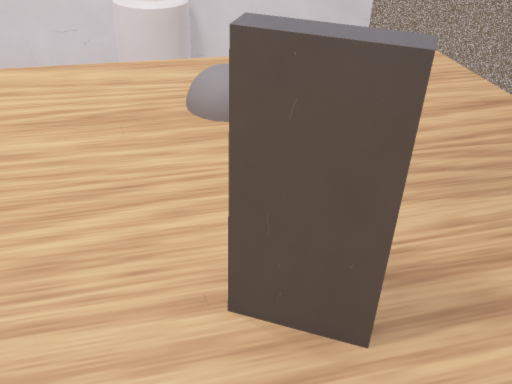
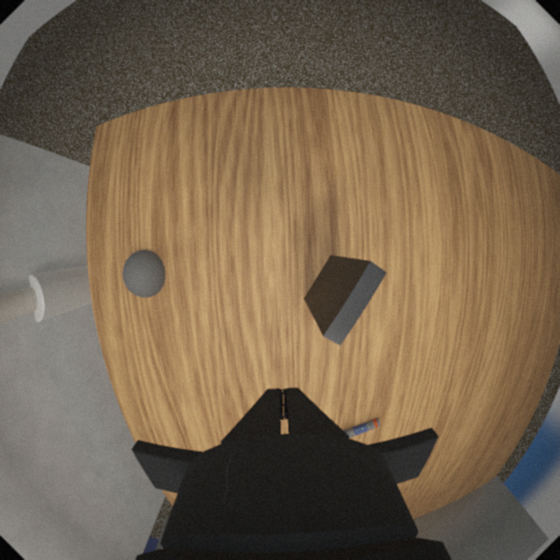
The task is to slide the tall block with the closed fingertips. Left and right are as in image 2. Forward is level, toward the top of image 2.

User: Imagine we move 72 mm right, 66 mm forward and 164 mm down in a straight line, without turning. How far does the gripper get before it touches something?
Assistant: About 70 mm
